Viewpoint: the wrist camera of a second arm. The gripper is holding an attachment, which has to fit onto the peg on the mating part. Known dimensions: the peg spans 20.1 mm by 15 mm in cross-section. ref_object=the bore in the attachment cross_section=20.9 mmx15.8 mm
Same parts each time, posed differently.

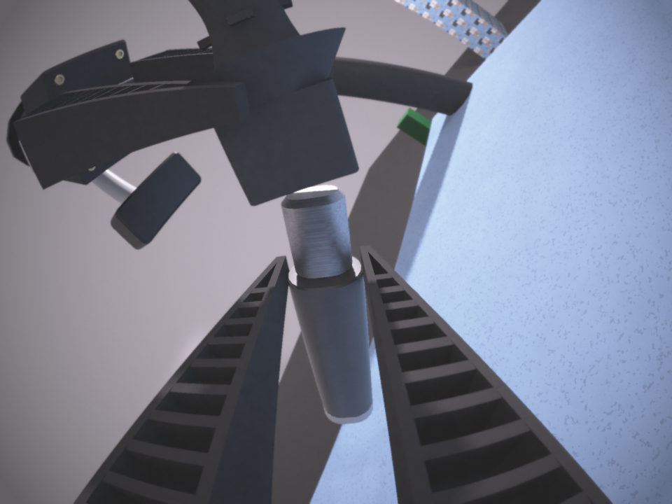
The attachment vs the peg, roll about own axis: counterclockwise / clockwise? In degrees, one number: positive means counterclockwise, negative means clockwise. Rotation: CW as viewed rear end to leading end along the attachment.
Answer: 3
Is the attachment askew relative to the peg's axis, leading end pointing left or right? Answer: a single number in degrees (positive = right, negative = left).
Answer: 10
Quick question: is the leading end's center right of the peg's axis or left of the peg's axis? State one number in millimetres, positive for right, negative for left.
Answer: -1.5
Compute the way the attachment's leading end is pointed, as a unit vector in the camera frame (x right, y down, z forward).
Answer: [0.28, 0.75, 0.60]

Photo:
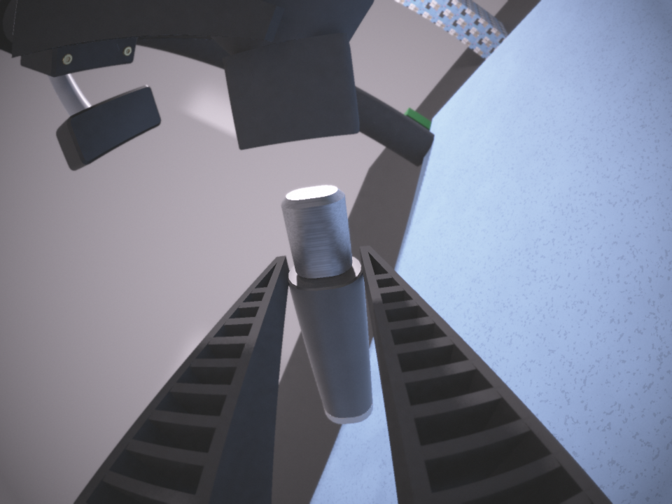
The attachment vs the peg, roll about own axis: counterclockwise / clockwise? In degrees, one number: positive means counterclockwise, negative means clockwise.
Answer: -6
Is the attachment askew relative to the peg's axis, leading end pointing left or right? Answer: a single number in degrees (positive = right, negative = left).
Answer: 0
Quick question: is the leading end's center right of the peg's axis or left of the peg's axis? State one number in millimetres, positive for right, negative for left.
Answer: 0.6
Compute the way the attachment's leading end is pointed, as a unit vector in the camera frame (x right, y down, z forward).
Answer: [0.12, 0.86, 0.49]

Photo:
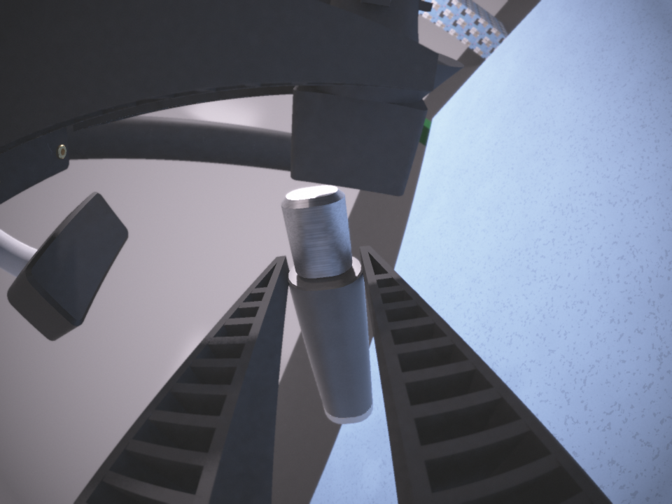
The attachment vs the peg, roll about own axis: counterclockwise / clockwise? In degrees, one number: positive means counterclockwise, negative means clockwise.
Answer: -8
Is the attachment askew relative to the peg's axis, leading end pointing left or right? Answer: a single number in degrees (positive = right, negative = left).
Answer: -12
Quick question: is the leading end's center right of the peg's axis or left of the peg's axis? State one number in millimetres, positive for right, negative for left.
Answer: 12.6
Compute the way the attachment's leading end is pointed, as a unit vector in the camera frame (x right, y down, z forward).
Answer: [-0.10, 0.68, 0.73]

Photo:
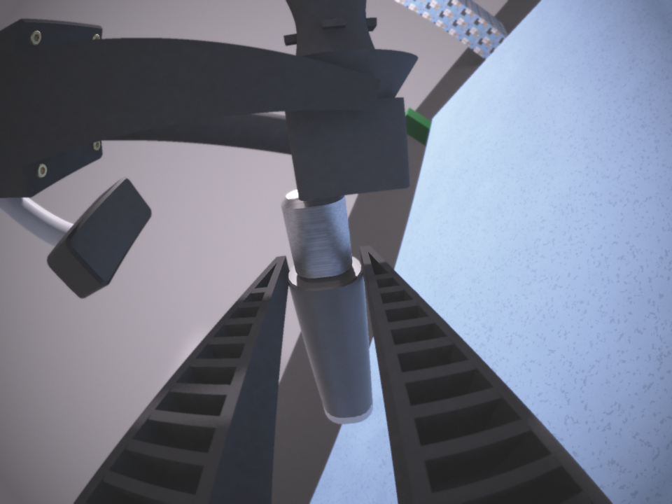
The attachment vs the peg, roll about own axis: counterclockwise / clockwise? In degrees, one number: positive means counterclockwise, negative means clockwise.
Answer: 2
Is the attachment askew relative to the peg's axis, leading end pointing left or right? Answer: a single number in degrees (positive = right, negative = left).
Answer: 0
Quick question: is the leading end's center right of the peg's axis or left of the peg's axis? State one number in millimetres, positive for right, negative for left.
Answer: 12.2
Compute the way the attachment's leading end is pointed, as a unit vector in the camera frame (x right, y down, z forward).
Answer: [0.12, 0.89, 0.45]

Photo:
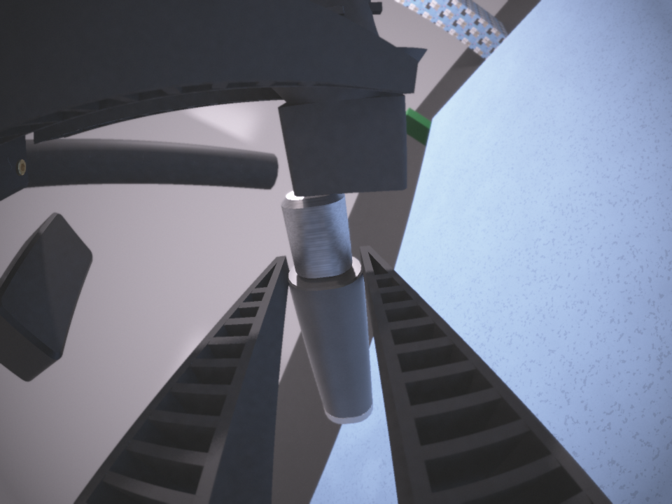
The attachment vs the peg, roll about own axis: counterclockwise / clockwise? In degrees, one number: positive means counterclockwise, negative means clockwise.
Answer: -6
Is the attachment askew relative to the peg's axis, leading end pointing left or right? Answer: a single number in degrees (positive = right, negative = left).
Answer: 0
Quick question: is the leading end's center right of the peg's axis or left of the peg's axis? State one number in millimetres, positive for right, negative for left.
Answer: 12.5
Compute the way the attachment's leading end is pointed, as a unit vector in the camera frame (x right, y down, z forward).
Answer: [0.11, 0.80, 0.59]

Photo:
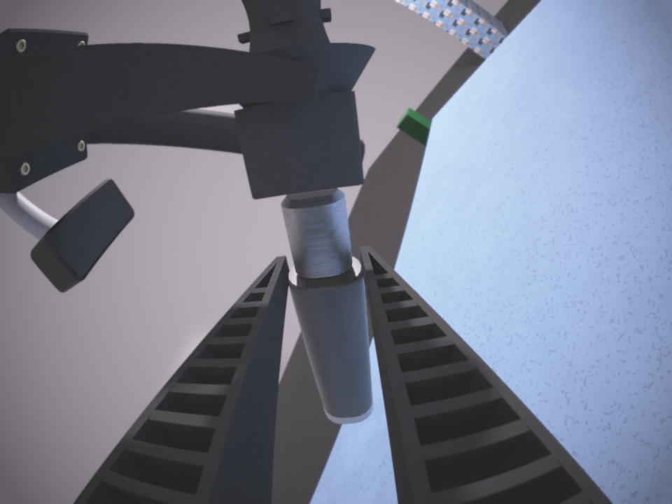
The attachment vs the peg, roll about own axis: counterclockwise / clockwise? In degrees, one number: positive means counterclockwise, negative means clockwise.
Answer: 0
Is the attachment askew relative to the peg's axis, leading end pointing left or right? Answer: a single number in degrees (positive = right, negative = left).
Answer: 0
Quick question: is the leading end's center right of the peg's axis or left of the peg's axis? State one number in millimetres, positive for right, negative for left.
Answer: 0.0
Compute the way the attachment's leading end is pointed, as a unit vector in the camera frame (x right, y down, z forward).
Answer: [0.12, 0.86, 0.49]

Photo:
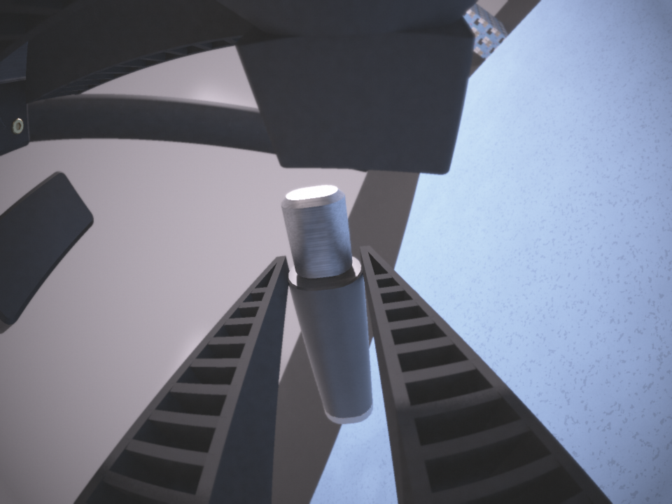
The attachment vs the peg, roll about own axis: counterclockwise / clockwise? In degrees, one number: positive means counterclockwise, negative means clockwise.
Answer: -15
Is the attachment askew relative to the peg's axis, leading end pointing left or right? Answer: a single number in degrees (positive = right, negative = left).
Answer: 2
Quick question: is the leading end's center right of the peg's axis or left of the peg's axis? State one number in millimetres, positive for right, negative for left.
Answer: 15.5
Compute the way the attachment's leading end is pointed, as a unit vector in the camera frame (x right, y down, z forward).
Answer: [0.13, 0.47, 0.87]

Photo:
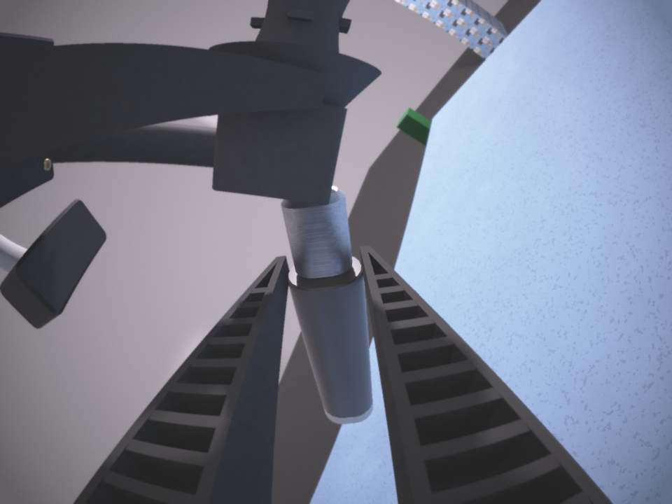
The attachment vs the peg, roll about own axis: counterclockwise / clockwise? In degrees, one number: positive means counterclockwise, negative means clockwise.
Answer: 2
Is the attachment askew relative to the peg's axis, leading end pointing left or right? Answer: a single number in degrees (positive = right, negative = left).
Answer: -18
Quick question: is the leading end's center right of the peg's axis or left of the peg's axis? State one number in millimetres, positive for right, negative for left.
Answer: -10.3
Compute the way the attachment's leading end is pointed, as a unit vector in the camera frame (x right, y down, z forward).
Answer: [-0.18, 0.88, 0.44]
